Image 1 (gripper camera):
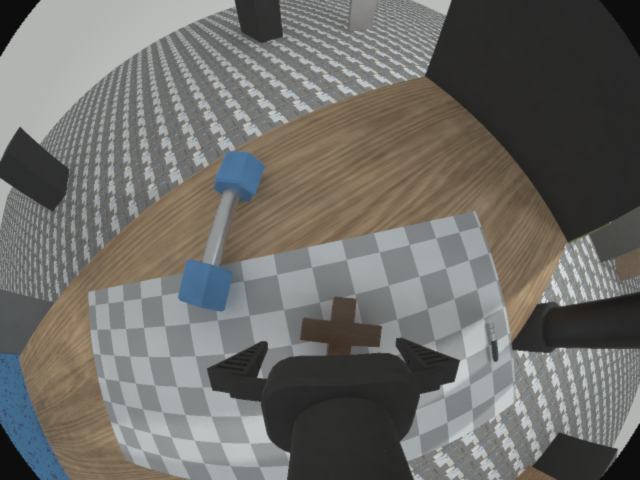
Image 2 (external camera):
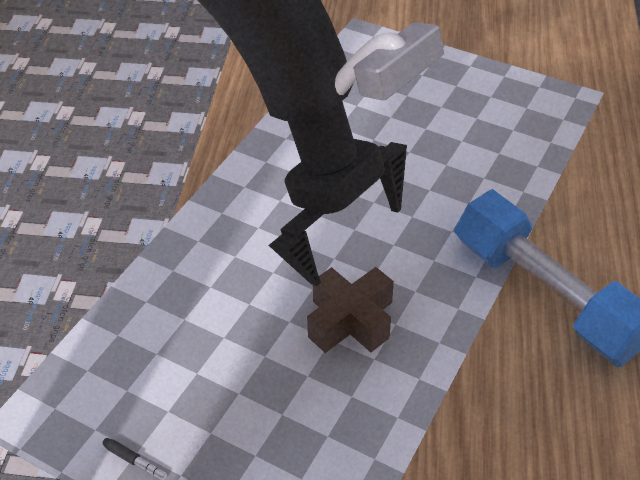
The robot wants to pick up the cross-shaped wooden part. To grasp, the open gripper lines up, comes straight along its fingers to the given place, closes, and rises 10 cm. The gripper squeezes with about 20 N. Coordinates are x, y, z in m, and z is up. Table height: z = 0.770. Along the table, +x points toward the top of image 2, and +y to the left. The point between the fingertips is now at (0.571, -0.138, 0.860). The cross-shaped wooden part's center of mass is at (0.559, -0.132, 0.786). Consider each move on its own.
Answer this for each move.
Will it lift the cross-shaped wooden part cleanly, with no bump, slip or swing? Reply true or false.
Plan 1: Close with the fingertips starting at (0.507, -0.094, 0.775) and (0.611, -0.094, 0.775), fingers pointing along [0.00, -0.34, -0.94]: false
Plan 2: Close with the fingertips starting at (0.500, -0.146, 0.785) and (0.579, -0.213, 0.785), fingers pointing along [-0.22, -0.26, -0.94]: false
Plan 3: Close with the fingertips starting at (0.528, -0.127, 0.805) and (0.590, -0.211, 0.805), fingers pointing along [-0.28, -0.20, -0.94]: false
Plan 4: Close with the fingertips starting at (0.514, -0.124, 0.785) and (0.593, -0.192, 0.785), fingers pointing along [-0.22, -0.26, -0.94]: true
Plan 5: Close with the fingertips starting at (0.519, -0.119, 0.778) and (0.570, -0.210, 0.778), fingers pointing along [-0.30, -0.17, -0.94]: false
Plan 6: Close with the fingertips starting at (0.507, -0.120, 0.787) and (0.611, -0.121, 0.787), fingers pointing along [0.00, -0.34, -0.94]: true
